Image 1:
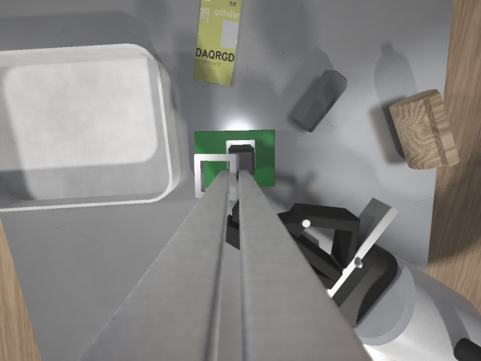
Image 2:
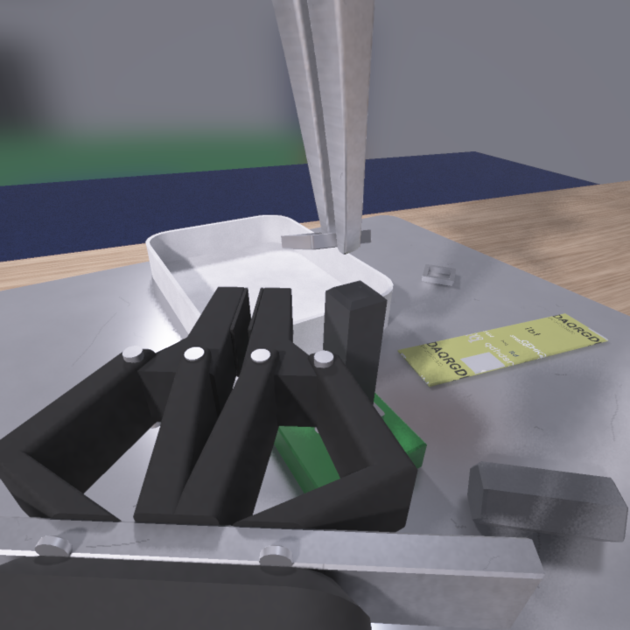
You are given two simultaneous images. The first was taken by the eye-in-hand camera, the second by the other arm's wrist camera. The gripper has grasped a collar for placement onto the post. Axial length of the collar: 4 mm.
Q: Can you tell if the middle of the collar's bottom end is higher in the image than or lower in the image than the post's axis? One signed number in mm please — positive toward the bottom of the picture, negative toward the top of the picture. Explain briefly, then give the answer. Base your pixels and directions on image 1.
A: Leading end at [218, 176], post at [241, 162]
Gap along the axis ≈ 12.8 mm
Pushed straight on, it lands at [220, 172]
Its miss has a component of 9.8 px toward the bottom of the picture
Scale that way ≈ 1.7 px/mm
Offset = 9.8 / 1.7 = 5.8 mm
Answer: 5.8
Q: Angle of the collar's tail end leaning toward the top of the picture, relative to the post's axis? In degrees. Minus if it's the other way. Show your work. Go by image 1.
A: Leading end at [218, 176]
10 mm back along its center line: [209, 178]
If it were straight, that would be at [216, 179]
The difference has a component of 1.3 px toward the top of the picture
At about 2.01 px/mm, that's 1.3 / 2.01 = 0.6 mm
Its tail end leans asin(0.6 / 10) = 3° that way, so its leading end points toward the bottom of the picture
Answer: 3
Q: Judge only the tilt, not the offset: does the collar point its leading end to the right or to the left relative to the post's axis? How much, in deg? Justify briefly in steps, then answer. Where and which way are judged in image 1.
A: Leading end at [218, 176]
10 mm back along its center line: [209, 178]
If it were straight, that would be at [216, 179]
The difference has a component of 6.8 px to the left
At about 2.04 px/mm, that's 6.8 / 2.04 = 3.3 mm
Its tail end leans asin(3.3 / 10) = 19° that way, so its leading end points to the right
Answer: right, 19°
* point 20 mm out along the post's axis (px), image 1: [242, 167]
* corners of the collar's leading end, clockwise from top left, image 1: [198, 153], [239, 153], [239, 199], [199, 196]
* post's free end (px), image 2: [356, 290]
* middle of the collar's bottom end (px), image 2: [325, 245]
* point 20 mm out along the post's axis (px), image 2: [361, 235]
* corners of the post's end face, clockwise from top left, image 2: [333, 287], [360, 280], [379, 293], [351, 301]
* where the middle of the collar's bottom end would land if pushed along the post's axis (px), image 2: [324, 278]
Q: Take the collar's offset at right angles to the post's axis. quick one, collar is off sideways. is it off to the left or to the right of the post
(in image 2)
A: to the left
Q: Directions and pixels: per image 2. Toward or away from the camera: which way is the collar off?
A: Away from the camera
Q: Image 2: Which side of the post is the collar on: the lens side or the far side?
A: the far side
